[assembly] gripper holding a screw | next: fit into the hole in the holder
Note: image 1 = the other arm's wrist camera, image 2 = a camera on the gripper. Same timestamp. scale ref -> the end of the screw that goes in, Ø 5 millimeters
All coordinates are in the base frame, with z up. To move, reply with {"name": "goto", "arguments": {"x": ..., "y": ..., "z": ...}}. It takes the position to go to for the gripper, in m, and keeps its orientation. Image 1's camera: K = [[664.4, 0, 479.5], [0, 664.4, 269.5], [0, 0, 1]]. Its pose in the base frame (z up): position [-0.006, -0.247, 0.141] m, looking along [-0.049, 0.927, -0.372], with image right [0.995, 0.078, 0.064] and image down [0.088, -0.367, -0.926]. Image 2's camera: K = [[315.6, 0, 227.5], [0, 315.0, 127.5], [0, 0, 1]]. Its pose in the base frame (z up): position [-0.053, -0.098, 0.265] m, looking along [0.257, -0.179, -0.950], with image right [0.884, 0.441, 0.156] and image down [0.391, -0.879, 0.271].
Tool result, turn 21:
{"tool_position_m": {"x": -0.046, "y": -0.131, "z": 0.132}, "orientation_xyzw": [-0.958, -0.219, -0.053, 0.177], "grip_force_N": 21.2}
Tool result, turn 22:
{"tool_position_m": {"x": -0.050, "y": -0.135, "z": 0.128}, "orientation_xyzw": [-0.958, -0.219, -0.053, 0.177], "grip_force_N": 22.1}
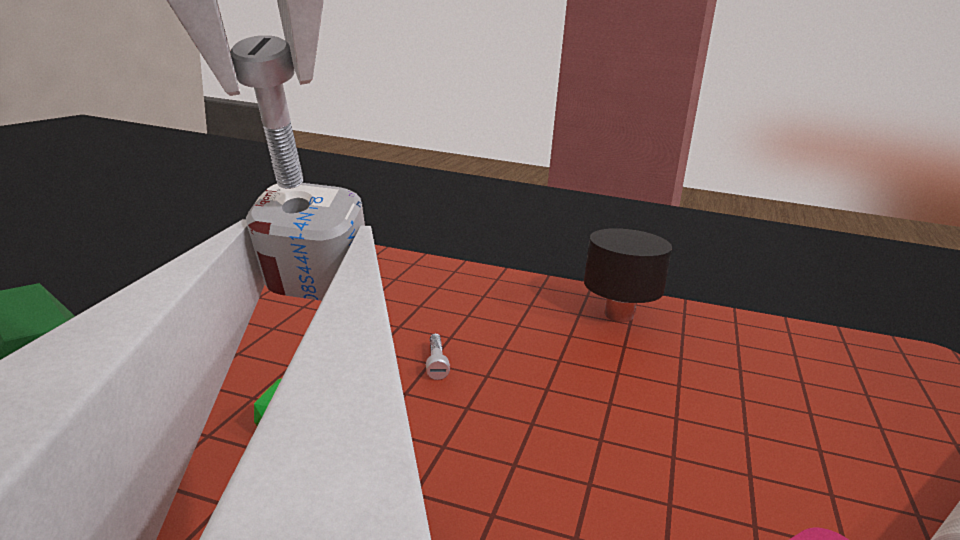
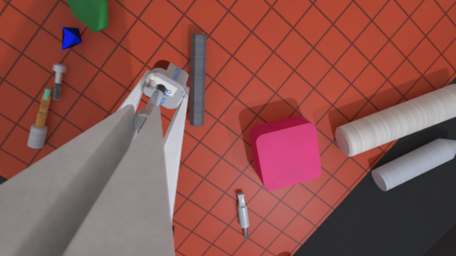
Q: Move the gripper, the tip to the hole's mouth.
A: {"name": "goto", "arguments": {"x": -0.050, "y": -0.133, "z": 0.124}}
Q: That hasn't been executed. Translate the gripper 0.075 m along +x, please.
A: {"name": "goto", "arguments": {"x": 0.025, "y": -0.135, "z": 0.128}}
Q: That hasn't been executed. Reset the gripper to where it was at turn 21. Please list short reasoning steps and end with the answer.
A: Now at {"x": -0.050, "y": -0.135, "z": 0.128}
Move by {"x": 0.004, "y": 0.004, "z": 0.004}
x: -0.050 + 0.004 = -0.046
y: -0.135 + 0.004 = -0.131
z: 0.128 + 0.004 = 0.132
Answer: {"name": "goto", "arguments": {"x": -0.046, "y": -0.131, "z": 0.132}}
